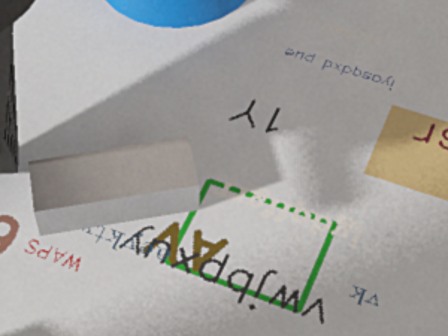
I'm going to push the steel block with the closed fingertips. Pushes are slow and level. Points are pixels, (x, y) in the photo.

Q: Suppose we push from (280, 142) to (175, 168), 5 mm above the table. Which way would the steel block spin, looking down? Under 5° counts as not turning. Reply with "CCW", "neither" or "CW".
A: neither
